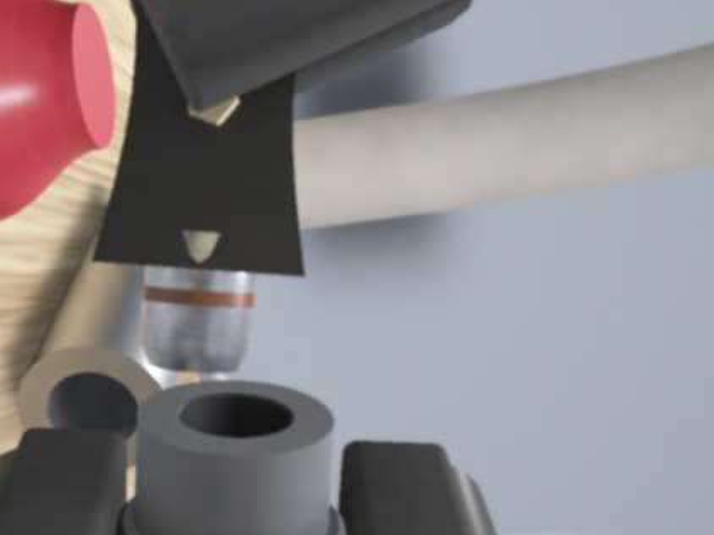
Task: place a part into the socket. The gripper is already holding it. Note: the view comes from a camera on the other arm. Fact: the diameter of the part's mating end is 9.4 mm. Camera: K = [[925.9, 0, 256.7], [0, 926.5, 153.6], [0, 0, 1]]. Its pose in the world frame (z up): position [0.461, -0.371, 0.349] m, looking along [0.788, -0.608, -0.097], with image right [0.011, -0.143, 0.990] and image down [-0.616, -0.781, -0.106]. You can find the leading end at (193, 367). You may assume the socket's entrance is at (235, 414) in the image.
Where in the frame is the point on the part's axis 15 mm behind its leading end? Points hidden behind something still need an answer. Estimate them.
(207, 189)

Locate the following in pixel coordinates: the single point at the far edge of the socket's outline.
(235, 393)

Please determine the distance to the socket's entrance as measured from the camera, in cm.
8.3 cm

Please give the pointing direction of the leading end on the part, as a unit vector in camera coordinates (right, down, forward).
[-0.07, 0.99, -0.11]

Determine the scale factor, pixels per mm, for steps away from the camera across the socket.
4.5

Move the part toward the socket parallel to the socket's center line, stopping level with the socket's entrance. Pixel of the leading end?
(191, 416)

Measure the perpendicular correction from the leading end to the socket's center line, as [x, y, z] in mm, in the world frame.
[0.8, -1.2, 3.6]

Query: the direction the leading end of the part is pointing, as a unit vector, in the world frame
[-0.70, -0.70, -0.17]

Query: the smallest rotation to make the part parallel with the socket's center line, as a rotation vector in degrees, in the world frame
[-2, -1, 12]

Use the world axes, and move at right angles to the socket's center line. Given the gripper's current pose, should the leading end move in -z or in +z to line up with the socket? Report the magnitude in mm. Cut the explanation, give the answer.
4 mm +z

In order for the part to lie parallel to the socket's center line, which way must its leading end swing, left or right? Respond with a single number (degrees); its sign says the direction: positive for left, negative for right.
-2

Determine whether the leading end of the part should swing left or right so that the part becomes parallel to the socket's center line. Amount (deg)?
2° right

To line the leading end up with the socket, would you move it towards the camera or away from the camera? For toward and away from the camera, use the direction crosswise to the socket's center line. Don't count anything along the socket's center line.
away

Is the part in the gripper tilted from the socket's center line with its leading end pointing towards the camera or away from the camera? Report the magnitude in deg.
12° towards

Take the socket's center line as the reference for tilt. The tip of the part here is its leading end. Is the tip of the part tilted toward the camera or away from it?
toward
